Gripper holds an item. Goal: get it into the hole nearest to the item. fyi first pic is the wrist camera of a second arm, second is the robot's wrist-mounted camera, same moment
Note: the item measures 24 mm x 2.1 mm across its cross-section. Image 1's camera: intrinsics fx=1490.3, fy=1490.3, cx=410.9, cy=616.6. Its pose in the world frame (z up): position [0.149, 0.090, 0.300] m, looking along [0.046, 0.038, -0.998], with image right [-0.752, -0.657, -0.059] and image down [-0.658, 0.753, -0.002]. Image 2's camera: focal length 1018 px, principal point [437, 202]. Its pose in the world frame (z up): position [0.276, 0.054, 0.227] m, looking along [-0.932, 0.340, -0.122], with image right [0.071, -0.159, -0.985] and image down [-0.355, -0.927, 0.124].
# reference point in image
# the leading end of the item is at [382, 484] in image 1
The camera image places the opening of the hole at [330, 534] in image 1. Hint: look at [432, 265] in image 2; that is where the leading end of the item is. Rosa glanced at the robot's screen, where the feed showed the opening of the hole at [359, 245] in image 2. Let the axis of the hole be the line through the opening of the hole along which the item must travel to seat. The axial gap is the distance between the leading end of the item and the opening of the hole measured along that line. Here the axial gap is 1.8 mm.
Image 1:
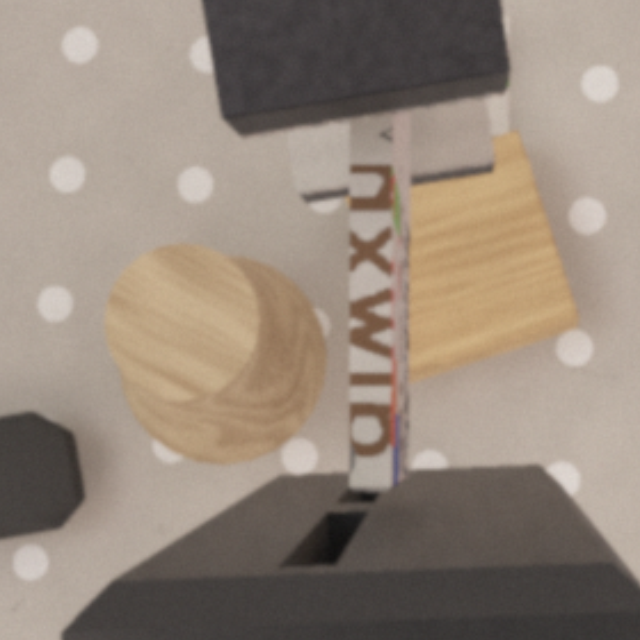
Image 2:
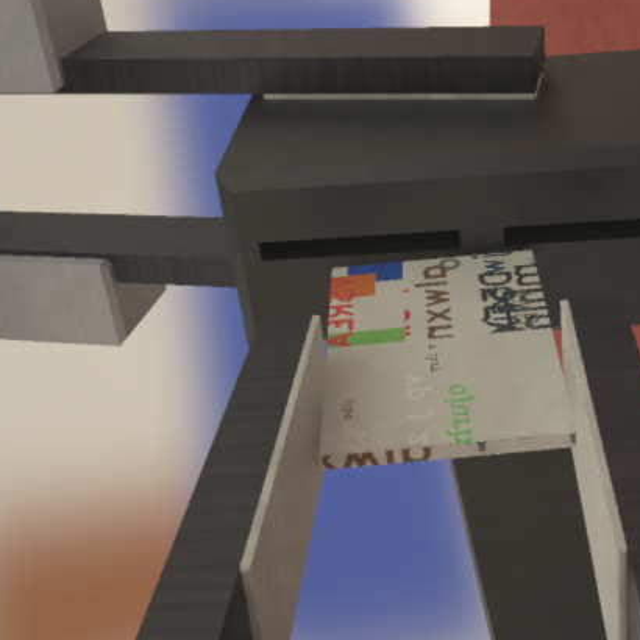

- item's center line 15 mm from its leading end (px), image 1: [383, 220]
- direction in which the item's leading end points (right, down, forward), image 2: [-0.05, -0.49, 0.87]
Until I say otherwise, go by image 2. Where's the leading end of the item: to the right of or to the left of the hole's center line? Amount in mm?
9.0 mm right
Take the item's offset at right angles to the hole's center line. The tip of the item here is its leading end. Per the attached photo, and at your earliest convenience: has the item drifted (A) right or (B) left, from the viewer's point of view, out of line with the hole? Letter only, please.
A
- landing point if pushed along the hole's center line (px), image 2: [432, 258]
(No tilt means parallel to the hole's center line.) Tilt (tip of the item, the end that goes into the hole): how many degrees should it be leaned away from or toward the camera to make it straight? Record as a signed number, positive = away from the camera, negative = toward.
2°
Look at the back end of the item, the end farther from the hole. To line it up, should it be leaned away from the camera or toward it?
Toward it
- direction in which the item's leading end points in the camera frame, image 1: [-0.01, 0.99, 0.12]
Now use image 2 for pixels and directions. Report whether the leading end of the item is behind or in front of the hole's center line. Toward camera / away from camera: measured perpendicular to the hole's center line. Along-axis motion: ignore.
behind
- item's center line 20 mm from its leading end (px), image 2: [441, 370]
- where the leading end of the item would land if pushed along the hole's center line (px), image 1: [384, 515]
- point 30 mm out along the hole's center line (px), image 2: [335, 399]
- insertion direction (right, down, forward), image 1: [0.04, 0.98, 0.17]
